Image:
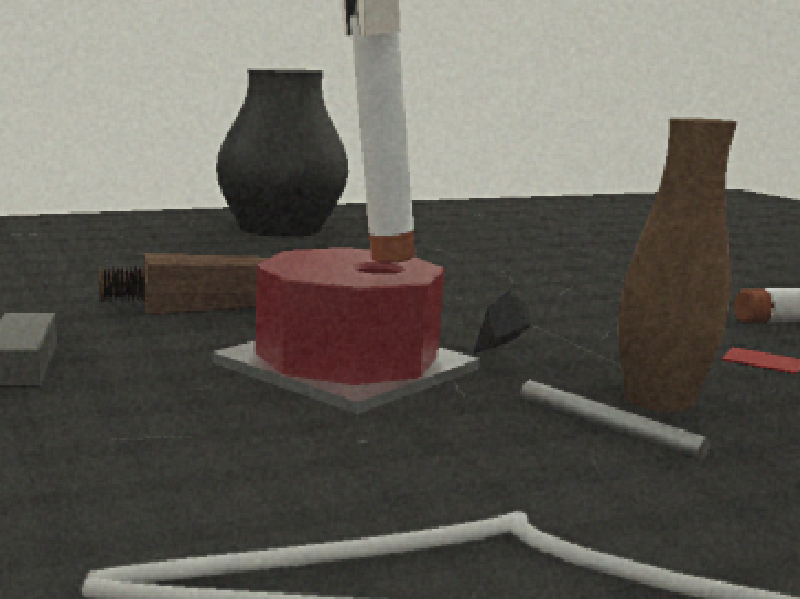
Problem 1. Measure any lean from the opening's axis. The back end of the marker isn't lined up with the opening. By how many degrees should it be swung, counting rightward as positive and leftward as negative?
+8°

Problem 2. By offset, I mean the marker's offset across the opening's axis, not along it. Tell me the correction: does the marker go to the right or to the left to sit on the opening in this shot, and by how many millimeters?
To the left, 5.0 millimeters

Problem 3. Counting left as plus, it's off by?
-5.0 mm

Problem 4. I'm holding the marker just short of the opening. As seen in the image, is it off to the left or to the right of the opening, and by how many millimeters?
To the right, 5.0 mm
